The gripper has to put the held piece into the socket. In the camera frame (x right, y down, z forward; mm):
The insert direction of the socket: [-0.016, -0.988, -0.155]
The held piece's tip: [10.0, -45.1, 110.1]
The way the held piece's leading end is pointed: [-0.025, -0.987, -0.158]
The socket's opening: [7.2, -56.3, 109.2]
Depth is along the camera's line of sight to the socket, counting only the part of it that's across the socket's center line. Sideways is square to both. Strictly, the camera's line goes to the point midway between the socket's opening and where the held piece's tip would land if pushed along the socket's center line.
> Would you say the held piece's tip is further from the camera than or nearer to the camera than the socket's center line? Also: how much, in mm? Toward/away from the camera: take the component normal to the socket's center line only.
nearer, 1 mm
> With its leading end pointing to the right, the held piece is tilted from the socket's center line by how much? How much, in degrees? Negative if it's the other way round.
-1
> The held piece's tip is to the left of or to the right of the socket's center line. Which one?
right
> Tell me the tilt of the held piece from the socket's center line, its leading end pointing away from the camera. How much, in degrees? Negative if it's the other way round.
0
